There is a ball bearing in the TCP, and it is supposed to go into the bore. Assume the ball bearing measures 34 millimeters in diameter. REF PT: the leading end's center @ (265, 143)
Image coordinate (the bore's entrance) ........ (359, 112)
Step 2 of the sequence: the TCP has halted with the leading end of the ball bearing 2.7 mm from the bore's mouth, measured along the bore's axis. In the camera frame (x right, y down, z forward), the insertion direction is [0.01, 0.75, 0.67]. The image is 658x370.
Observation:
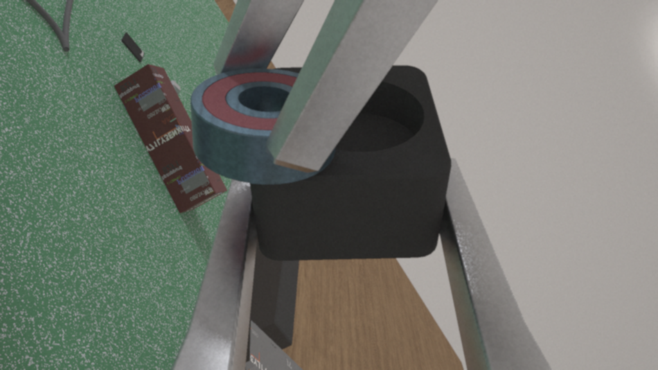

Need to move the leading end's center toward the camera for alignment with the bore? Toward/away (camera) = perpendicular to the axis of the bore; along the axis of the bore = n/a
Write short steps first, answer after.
Leading end at (265, 143), bore at (359, 112)
Gap along the axis ≈ 2.7 mm
Pushed straight in, it lands at (266, 152)
Its miss has a component of 36.6 px toward the camera
Scale that way ≈ 2.31 px/mm
Offset = 36.6 / 2.31 = 15.8 mm
So: no

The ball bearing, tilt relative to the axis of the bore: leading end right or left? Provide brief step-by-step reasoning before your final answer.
Leading end at (265, 143)
10 mm back along its center line: (266, 106)
If it were straight, that would be at (261, 108)
The difference has a component of 4.7 px right
At about 4.35 px/mm, that's 4.7 / 4.35 = 1.1 mm
Its tail end leans asin(1.1 / 10) = 6° that way, so its leading end points left
So: left

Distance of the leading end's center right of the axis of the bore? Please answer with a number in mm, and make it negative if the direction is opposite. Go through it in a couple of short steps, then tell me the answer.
Leading end at (265, 143), bore at (359, 112)
Gap along the axis ≈ 2.7 mm
Pushed straight in, it lands at (266, 152)
Its miss has a component of 94.6 px left
Scale that way ≈ 3.91 px/mm
Offset = 94.6 / 3.91 = 24.2 mm
So: -24.2

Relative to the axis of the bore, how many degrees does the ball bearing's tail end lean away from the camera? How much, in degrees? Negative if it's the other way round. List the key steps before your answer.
Leading end at (265, 143)
10 mm back along its center line: (266, 106)
If it were straight, that would be at (261, 108)
The difference has a component of 2.6 px away from the camera
At about 2.44 px/mm, that's 2.6 / 2.44 = 1.1 mm
Its tail end leans asin(1.1 / 10) = 6° that way, so its leading end points toward the camera
So: 6

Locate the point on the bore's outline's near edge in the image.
(365, 151)

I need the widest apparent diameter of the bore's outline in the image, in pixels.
128

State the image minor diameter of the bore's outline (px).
73

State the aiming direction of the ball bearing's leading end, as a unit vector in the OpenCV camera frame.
[-0.09, 0.81, 0.58]
